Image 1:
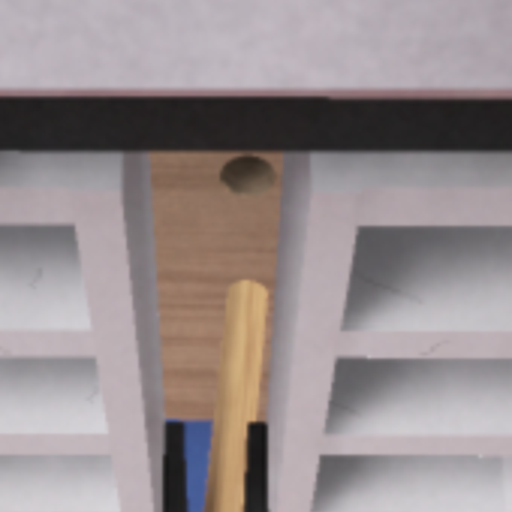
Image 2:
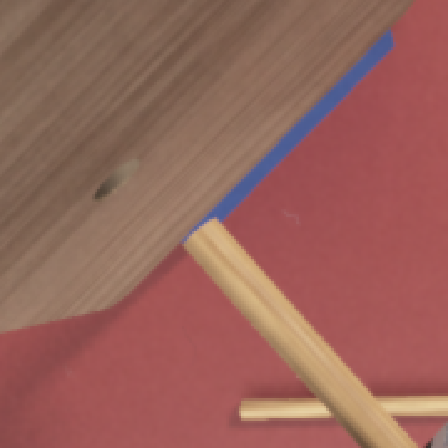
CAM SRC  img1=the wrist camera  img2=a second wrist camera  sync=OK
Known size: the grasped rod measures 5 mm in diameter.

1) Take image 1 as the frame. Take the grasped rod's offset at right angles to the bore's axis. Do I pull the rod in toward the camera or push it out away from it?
Pull it in toward the camera, 10.9 mm.
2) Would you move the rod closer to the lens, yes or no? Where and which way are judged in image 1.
Yes
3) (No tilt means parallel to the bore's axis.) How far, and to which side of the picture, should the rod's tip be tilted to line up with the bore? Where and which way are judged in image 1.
3° to the left
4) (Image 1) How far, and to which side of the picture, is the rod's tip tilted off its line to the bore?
3° to the right
